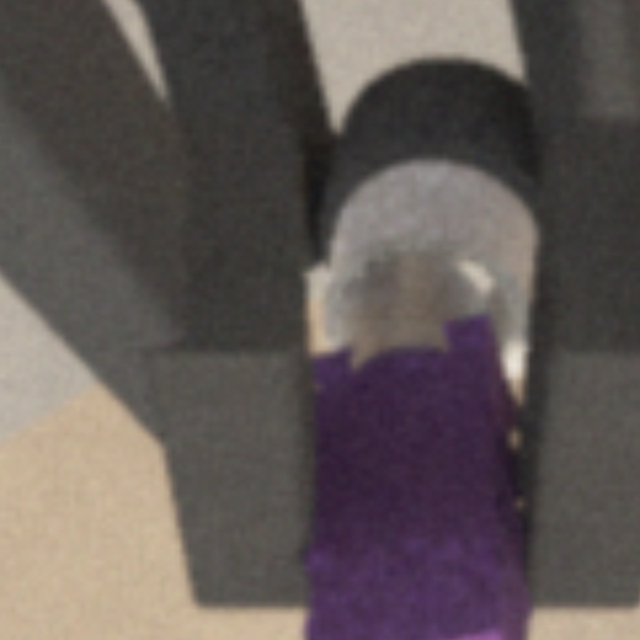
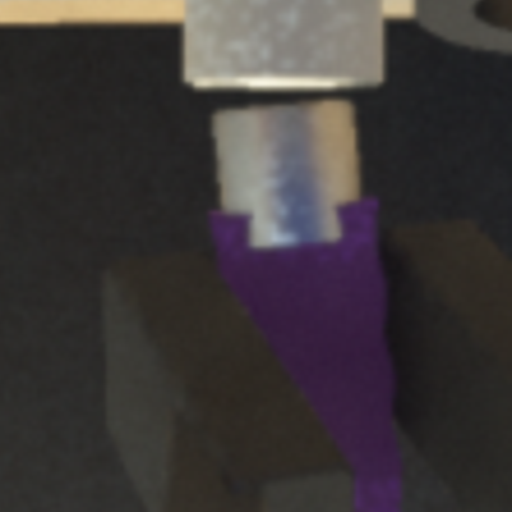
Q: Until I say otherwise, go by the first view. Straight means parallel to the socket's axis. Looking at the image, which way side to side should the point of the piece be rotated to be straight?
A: Right

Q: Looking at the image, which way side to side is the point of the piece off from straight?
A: Left

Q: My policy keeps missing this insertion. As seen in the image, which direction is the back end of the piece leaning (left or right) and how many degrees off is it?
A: Right, 6 degrees

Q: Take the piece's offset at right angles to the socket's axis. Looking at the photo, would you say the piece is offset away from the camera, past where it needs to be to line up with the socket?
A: No

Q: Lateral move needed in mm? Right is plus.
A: 1 mm

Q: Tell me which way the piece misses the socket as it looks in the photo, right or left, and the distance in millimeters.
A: Left, 1 millimeter
